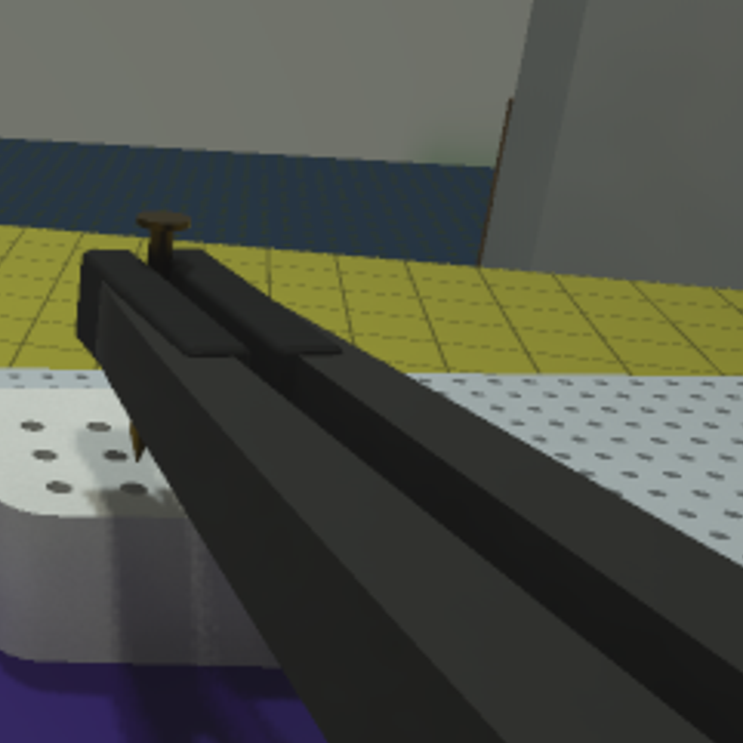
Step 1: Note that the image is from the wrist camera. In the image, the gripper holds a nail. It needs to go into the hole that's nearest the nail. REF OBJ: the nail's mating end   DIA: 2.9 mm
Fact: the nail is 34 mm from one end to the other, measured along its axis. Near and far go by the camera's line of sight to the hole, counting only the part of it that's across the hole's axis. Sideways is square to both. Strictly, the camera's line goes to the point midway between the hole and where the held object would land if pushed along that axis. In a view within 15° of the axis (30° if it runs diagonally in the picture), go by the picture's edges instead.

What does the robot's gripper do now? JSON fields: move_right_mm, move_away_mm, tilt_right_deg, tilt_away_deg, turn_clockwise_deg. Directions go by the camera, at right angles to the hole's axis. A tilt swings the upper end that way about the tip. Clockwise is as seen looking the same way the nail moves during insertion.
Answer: {"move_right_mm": -0.1, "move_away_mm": 0.0, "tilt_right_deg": 0, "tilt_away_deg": 0, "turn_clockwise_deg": 0}
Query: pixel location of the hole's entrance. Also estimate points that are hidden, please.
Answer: (134, 488)
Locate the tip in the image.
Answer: (137, 461)
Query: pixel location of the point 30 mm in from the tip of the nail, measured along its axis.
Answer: (160, 244)
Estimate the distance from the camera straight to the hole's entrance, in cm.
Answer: 16.8 cm
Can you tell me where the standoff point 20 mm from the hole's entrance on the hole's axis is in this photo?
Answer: (148, 349)
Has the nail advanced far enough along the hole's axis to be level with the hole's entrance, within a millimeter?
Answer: no
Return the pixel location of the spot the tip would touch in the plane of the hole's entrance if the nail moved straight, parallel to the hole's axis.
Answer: (134, 488)
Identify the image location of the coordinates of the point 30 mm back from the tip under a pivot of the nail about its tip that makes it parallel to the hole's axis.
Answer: (160, 244)
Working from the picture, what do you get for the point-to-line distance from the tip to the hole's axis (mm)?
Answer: 0 mm
